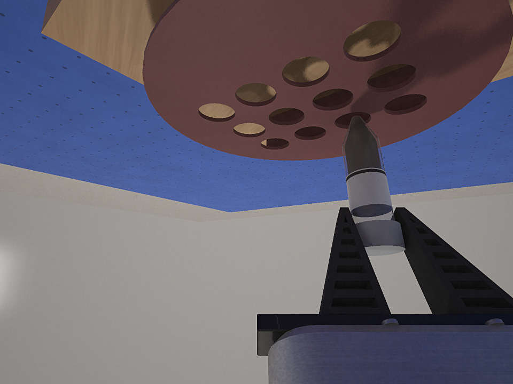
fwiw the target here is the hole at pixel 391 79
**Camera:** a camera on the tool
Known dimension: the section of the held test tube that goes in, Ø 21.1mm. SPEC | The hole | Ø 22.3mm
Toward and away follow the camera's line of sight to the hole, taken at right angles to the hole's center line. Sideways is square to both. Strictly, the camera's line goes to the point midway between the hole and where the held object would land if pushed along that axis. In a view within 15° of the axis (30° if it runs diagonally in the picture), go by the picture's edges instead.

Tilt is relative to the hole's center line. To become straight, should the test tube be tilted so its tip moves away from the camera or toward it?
It should be tilted so its tip moves toward the camera.
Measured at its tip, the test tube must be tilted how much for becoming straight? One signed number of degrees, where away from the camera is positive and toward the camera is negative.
-10°
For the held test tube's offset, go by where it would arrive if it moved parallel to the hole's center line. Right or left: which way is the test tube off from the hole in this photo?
It's off to the left.
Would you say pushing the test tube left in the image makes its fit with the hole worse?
Yes
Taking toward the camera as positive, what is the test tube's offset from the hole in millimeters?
-32.8 mm
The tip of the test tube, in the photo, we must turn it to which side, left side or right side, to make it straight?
right
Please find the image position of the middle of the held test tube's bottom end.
(356, 118)
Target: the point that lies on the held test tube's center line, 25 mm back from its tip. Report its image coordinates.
(361, 152)
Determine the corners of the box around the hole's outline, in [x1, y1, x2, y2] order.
[366, 63, 416, 92]
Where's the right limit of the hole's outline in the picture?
(416, 73)
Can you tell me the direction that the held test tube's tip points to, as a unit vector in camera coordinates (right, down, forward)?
[0.01, -0.92, 0.40]
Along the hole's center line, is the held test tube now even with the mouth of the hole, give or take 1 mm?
yes
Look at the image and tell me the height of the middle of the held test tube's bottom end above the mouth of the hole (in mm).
0.6
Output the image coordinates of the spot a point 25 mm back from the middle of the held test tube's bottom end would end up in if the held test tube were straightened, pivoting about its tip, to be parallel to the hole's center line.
(359, 155)
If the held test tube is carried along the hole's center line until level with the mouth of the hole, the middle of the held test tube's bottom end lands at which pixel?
(355, 117)
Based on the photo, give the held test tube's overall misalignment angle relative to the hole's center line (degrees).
11
